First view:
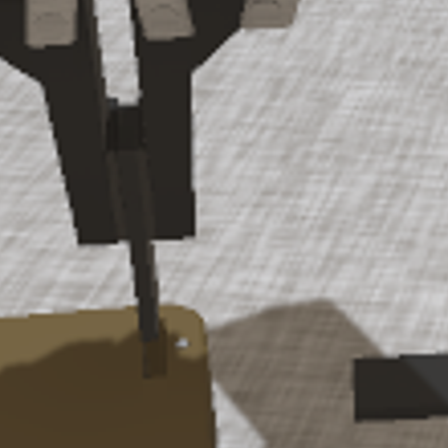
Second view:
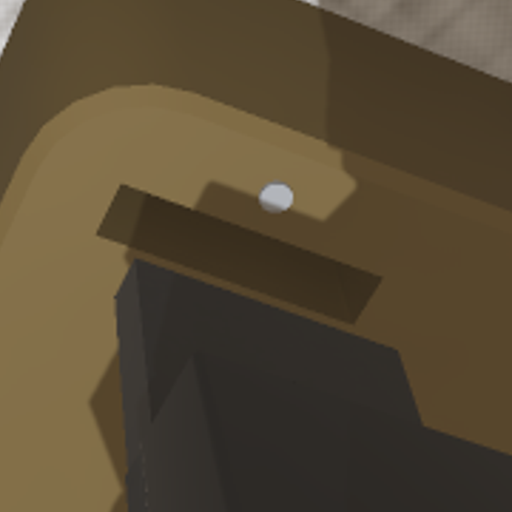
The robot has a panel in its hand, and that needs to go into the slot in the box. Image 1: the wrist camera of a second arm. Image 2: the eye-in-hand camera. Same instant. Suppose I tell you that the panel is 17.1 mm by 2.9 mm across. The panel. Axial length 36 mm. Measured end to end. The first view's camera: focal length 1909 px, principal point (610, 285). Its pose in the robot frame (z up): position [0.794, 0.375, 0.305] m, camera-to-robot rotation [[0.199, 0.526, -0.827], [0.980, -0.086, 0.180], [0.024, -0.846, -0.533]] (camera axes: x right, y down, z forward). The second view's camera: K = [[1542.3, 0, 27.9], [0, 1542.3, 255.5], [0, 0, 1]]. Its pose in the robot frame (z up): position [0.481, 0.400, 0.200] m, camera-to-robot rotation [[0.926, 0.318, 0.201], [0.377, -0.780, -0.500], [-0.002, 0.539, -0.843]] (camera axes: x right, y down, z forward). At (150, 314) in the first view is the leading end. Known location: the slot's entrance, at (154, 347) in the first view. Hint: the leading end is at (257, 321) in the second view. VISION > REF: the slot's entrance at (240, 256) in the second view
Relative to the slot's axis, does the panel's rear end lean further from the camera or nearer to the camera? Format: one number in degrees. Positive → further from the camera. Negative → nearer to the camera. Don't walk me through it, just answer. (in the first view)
0

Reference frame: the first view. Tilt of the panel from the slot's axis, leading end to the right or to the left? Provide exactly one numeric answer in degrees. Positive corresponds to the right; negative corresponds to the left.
0

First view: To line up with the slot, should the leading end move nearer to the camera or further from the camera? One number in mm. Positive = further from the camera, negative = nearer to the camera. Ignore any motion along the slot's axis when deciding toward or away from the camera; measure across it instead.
+0.2
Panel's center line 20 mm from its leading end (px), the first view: (137, 212)
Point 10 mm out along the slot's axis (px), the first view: (148, 298)
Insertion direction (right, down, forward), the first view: [-0.02, 0.85, 0.53]
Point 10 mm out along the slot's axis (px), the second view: (260, 350)
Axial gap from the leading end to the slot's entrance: 7.0 mm
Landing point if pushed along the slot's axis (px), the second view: (243, 257)
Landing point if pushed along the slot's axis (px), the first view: (154, 348)
